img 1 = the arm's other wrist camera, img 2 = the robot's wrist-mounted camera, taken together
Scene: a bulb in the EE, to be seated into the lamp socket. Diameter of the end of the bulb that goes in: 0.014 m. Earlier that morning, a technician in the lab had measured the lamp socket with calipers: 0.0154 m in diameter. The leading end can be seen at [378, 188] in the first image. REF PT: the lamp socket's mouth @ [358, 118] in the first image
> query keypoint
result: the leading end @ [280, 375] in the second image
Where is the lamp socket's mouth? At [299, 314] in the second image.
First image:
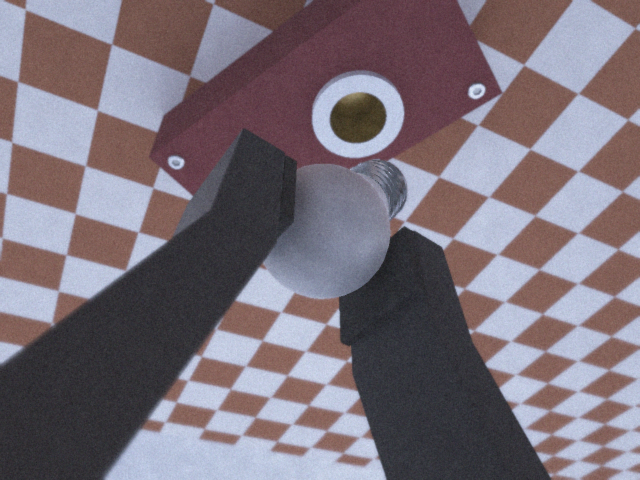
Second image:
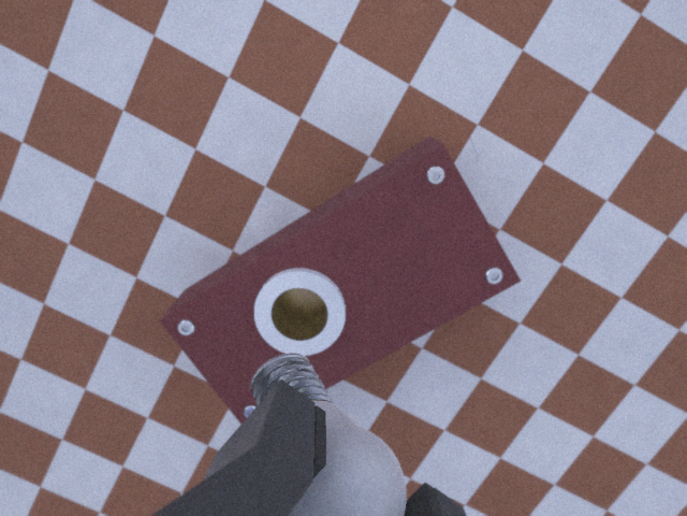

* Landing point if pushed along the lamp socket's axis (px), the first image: [362, 117]
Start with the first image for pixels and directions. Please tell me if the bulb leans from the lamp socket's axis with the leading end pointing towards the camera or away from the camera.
Away
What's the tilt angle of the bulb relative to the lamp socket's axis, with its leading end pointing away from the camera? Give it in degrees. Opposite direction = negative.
27
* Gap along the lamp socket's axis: 0.0319 m
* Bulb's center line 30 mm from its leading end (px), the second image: [342, 497]
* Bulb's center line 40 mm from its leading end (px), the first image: [292, 254]
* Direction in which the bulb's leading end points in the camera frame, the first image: [0.43, -0.34, 0.83]
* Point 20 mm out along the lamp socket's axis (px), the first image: [366, 160]
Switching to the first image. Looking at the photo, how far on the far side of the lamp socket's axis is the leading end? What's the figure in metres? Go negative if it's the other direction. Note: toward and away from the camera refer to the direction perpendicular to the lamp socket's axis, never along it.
-0.0001
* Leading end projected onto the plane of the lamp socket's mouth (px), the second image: [295, 315]
